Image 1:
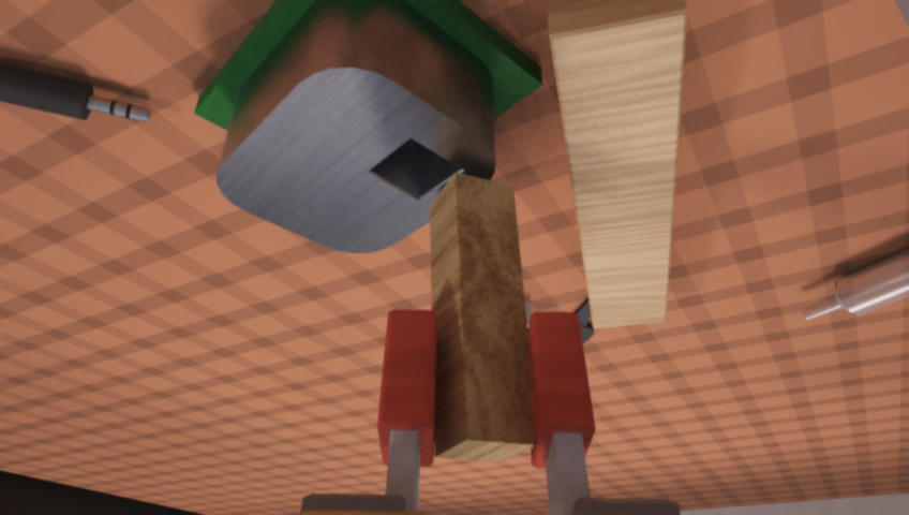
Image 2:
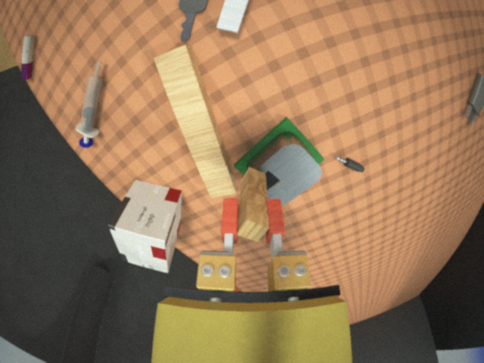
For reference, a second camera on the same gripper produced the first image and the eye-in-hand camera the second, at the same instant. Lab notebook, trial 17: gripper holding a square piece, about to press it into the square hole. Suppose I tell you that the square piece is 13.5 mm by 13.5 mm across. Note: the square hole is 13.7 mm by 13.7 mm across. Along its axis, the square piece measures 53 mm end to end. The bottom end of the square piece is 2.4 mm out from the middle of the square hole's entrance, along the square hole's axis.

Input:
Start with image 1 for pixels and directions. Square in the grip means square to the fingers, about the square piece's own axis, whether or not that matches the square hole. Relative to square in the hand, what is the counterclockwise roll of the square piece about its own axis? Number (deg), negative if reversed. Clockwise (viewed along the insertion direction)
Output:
-24
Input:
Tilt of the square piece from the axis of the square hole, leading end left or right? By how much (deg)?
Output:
Left, 3°
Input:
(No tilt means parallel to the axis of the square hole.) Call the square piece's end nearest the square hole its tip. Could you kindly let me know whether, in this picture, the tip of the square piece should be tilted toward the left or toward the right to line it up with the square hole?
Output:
The tip should be tilted toward the right.
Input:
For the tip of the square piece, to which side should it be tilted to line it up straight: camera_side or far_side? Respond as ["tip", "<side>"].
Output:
["tip", "far_side"]
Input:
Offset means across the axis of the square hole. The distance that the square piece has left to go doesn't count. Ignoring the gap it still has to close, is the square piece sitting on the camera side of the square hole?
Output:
No
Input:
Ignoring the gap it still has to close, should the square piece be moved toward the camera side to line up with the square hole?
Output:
Yes
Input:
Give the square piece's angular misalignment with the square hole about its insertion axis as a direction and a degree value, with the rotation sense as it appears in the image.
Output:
anticlockwise 18 deg
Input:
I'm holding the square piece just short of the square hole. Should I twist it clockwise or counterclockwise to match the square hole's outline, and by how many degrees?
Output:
Clockwise, 18 degrees.
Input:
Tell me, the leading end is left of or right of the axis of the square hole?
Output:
Right
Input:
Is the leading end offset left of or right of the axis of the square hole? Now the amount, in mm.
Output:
Right, 11.9 mm
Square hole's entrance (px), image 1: (415, 171)
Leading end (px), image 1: (470, 196)
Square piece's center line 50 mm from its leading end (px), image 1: (484, 431)
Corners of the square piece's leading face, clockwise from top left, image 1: (455, 172), (513, 186), (484, 218), (429, 206)
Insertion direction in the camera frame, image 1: [0.02, -0.85, 0.53]
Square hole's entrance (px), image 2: (267, 181)
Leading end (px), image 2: (253, 177)
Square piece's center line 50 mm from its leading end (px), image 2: (252, 226)
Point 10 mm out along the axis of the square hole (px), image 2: (269, 189)
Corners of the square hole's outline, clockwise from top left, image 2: (255, 181), (268, 171), (280, 180), (267, 190)
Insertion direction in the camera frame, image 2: [0.01, -0.61, 0.79]
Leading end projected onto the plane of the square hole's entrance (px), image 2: (253, 175)
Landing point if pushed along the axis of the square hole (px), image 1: (470, 188)
